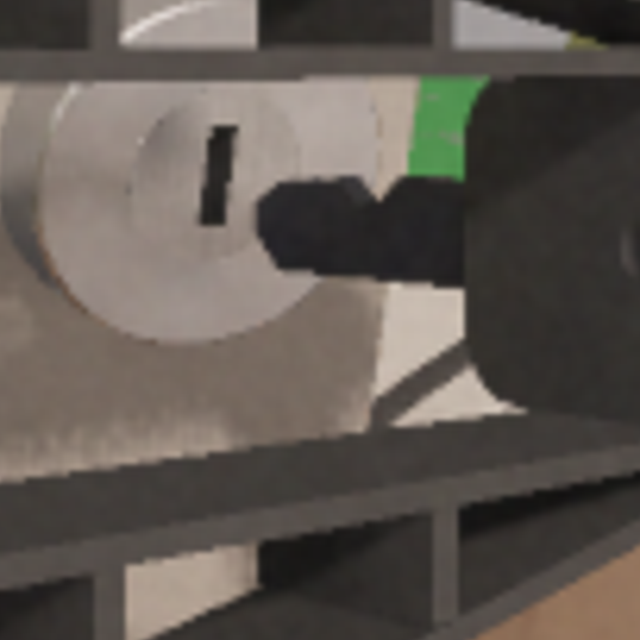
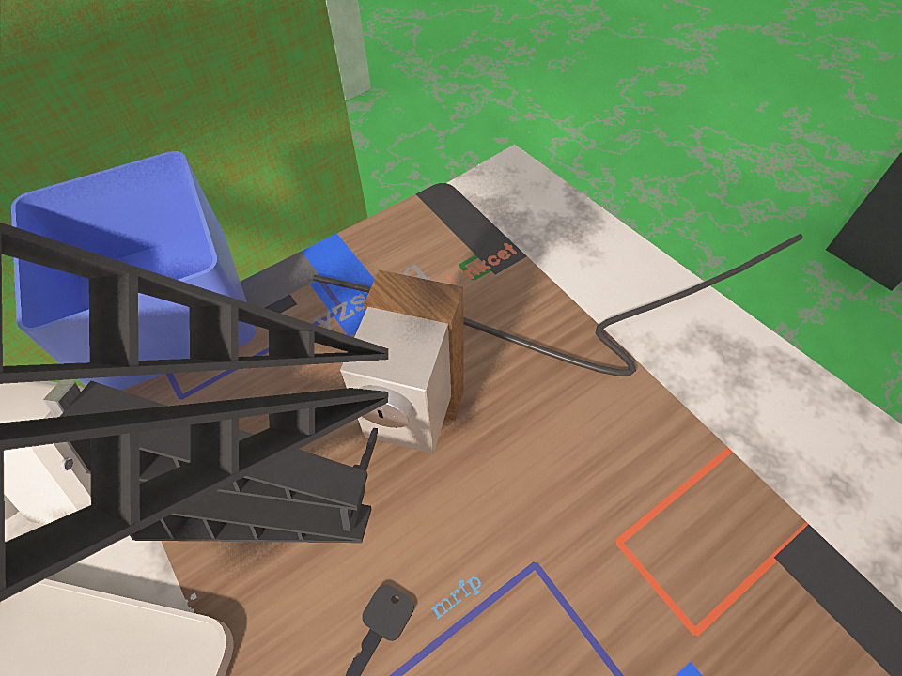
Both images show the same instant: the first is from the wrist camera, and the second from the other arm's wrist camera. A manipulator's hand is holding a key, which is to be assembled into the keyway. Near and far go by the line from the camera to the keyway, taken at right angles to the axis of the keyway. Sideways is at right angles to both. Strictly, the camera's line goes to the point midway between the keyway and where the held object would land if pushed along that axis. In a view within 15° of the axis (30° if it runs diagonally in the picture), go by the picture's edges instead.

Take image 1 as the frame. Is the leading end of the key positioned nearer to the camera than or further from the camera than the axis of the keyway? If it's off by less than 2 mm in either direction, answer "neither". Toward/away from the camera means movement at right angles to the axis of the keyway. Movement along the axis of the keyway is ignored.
neither

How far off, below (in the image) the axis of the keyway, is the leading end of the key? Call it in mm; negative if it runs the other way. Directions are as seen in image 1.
0.6

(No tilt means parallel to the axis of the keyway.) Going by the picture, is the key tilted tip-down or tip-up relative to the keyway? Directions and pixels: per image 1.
tip-down

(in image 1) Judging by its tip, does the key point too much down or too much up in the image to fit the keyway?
down
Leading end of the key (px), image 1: [265, 216]
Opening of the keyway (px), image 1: [217, 175]
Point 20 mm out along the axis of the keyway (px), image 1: [346, 258]
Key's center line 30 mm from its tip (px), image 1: [527, 237]
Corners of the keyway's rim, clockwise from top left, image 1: [210, 125], [238, 124], [224, 224], [196, 225]
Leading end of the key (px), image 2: [375, 429]
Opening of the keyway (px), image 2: [380, 414]
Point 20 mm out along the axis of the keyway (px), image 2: [365, 453]
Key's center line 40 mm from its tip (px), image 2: [350, 505]
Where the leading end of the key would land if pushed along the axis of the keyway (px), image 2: [381, 414]
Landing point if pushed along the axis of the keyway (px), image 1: [218, 185]

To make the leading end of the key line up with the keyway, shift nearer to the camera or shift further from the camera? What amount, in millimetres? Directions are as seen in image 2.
Nearer, 0.7 mm

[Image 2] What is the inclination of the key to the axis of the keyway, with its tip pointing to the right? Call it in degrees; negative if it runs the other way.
-2
